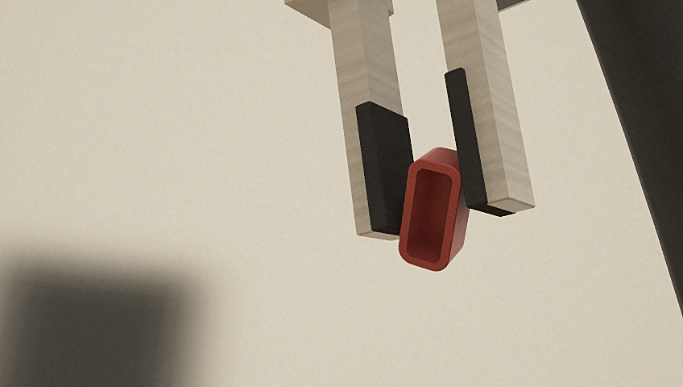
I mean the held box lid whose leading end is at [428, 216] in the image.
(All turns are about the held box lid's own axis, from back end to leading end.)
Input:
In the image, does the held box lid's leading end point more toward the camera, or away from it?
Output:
toward
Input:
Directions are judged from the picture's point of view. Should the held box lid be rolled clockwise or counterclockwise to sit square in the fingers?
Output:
counterclockwise
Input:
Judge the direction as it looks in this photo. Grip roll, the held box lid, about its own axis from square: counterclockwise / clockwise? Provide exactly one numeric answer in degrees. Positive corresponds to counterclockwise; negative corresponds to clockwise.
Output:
-29
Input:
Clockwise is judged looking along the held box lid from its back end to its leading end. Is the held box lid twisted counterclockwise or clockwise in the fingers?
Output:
counterclockwise
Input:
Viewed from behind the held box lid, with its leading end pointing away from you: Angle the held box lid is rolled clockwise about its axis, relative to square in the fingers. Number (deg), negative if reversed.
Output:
-29
